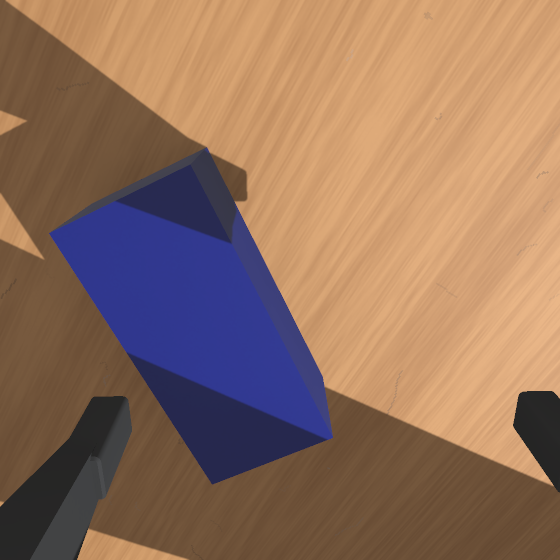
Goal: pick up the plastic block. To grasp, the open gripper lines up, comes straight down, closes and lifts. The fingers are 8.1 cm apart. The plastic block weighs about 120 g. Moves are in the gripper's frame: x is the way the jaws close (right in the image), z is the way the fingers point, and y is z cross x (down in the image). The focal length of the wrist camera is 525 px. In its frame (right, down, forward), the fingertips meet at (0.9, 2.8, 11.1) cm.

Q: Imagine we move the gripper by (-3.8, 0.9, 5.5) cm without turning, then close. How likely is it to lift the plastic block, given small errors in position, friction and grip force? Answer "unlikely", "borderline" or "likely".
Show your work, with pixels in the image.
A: Open fingertips: (56, 333) and (314, 331)
Their height above the table: 1.7 cm
Way in: clear.
The fingers overlap it by 1.8 cm from their tips.
Width at the pads: 4.5 cm
Once gripped, the pads press on it about 20° from head-on.
Weight: about 120 g
Center of mass: (209, 317), 0.6 cm horizontally from the middle of where it's gripped
The pads can hold that.
Answer: likely
